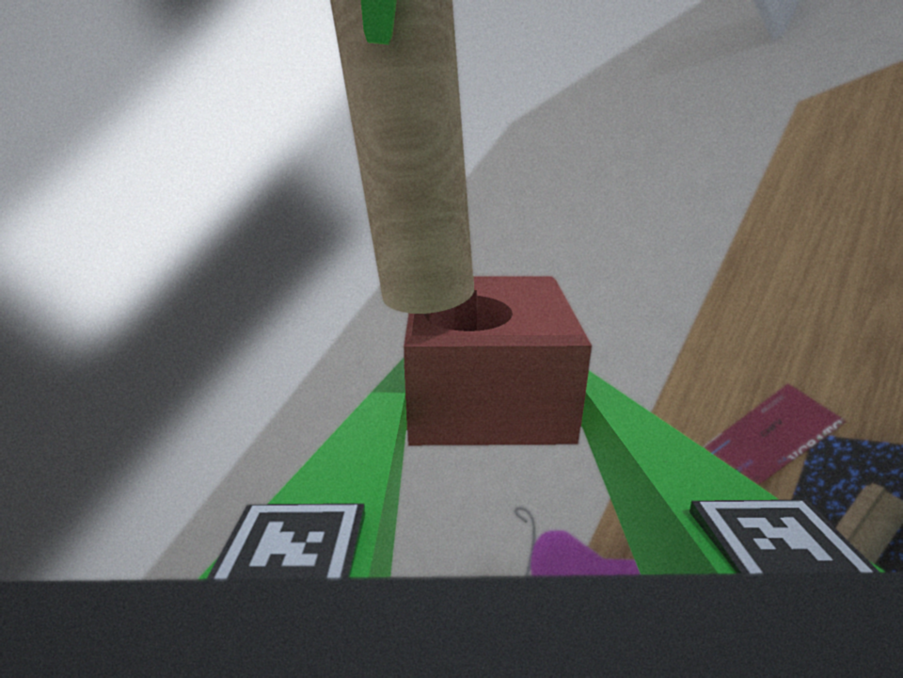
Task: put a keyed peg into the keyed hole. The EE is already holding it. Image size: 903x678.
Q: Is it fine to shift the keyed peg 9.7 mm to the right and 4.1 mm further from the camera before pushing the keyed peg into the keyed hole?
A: No. Swing the keyed peg's tail end 5.3° to the right and 3.9° further from the camera, pivoting on its leading end. Then make that move, and push it straight in.
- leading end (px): [428, 291]
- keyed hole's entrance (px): [467, 311]
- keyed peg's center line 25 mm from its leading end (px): [415, 186]
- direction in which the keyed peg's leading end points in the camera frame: [0.09, 0.86, 0.51]
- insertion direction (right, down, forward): [0.00, 0.89, 0.45]
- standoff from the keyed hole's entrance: 7.1 mm
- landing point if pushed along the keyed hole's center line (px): [428, 318]
